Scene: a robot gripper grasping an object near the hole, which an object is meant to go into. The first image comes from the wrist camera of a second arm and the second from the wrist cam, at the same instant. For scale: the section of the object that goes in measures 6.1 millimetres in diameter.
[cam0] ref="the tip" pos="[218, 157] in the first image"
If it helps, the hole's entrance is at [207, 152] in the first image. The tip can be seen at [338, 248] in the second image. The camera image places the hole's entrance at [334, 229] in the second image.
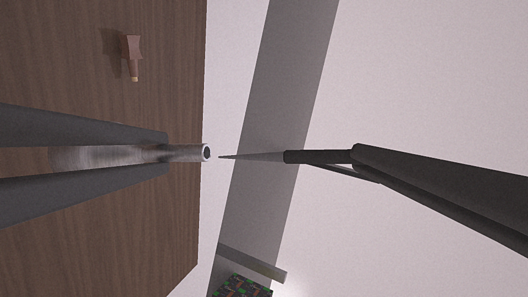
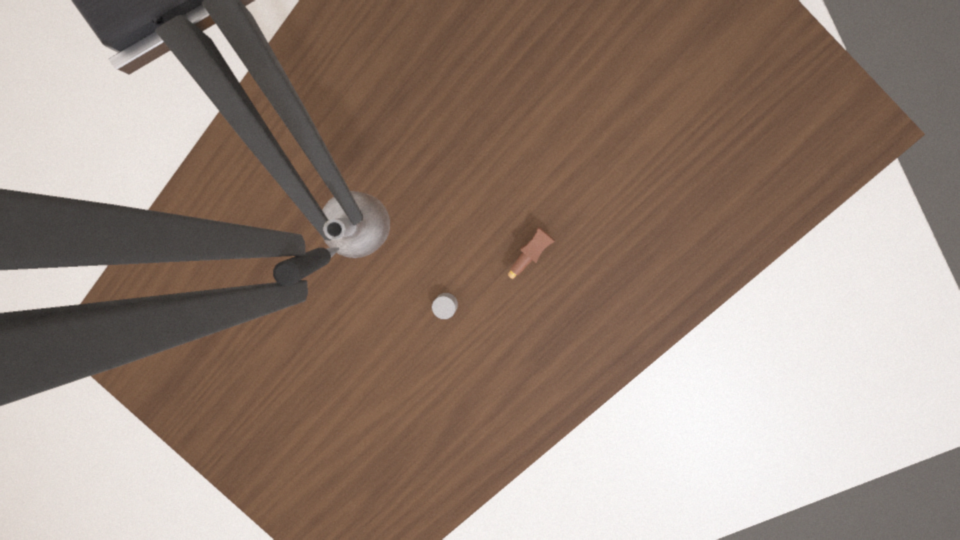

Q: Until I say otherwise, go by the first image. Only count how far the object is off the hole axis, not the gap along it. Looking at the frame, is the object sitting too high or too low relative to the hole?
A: Too low
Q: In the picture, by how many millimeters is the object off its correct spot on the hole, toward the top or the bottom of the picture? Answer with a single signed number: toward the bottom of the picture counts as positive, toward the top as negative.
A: +3 mm
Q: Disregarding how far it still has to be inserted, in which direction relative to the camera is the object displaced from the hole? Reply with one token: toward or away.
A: away
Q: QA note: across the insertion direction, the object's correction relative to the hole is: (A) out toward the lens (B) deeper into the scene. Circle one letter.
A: A
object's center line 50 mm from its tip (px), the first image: [303, 156]
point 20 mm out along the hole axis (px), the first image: [240, 152]
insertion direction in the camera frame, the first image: [-0.95, 0.01, 0.30]
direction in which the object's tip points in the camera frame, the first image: [-0.95, 0.01, 0.30]
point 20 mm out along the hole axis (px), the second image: [326, 231]
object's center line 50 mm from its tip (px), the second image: [316, 259]
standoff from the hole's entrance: 3 mm
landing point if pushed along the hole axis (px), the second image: [339, 248]
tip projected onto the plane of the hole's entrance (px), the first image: [214, 157]
